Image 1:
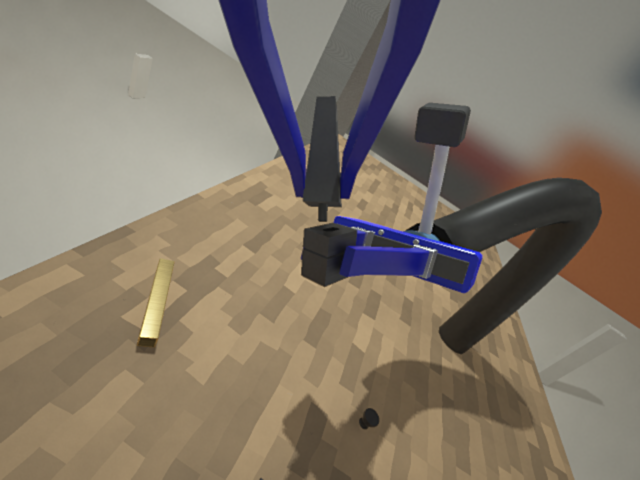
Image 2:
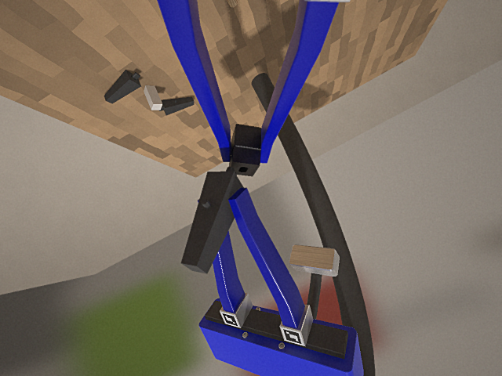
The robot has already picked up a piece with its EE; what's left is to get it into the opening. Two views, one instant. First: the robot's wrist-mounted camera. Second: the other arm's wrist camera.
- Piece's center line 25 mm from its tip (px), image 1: [324, 179]
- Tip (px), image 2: [232, 171]
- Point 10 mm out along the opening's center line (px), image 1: [332, 212]
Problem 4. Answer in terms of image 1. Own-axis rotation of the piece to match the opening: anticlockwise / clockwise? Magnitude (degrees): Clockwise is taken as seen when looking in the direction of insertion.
34 deg clockwise
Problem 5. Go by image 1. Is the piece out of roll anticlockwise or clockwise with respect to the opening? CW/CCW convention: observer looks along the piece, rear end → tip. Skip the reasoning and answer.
Anticlockwise
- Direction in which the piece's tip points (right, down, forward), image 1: [-0.04, 1.00, -0.02]
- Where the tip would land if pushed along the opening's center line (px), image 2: [232, 167]
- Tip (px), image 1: [322, 221]
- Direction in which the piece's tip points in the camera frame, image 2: [0.26, -0.81, 0.52]
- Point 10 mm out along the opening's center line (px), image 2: [242, 182]
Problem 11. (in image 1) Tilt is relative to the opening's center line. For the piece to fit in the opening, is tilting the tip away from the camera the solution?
Yes
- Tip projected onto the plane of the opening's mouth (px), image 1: [322, 225]
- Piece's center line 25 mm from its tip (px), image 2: [220, 200]
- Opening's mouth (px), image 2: [243, 169]
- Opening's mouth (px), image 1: [331, 229]
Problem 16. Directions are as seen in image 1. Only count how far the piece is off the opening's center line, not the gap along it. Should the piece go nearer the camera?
Yes
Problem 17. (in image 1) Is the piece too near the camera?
No
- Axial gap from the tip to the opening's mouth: 3 mm
